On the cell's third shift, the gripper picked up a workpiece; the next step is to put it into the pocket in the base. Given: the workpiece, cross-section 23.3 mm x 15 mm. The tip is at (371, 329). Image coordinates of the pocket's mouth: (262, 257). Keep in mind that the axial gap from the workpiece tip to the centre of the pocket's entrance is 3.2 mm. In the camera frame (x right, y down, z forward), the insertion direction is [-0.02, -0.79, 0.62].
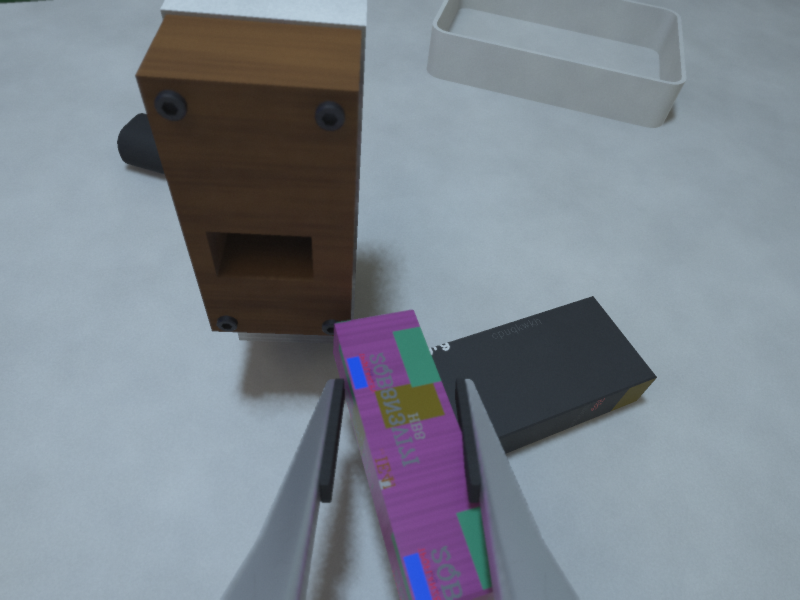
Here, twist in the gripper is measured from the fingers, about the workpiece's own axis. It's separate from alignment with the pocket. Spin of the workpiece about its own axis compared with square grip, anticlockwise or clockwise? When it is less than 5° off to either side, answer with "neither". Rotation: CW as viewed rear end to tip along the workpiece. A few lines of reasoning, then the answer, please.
Across its tip, its midline runs from (336, 335) to (406, 322)
Square in the fingers, that would run from (336, 338) to (406, 320)
So it's rolled about 7° clockwise
Final answer: Clockwise

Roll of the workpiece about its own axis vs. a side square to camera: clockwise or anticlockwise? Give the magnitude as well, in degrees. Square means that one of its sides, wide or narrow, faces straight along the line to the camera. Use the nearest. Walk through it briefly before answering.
Across its tip, its midline runs from (336, 335) to (406, 322)
Square to the camera, that would run from (336, 340) to (406, 317)
So it's rolled about 15° clockwise
Final answer: 15° clockwise

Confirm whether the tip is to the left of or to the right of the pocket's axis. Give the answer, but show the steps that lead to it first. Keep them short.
Tip at (371, 329), pocket at (262, 257)
Gap along the axis ≈ 3.2 mm
Pushed straight in, it lands at (372, 320)
Its miss has a component of 114.0 px to the right
Scale that way ≈ 3.64 px/mm
Offset = 114.0 / 3.64 = 31.3 mm
Final answer: Right

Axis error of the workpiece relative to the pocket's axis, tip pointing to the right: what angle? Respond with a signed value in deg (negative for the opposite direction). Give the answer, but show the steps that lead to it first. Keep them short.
Tip at (371, 329)
50 mm back along its center line: (425, 493)
If it were straight, that would be at (369, 500)
The difference has a component of 56.3 px to the right
At about 4.09 px/mm, that's 56.3 / 4.09 = 13.8 mm
Its rear end leans asin(13.8 / 50) = 16° that way, so its tip points to the left
Final answer: -16

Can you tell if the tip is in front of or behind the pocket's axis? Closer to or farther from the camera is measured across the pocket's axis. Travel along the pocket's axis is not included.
Behind

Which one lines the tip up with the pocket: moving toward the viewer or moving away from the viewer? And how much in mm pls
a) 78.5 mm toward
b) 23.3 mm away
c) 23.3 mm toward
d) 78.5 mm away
c

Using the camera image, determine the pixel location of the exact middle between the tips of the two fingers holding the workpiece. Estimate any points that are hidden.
(399, 386)

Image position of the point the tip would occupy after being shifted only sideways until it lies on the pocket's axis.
(260, 267)
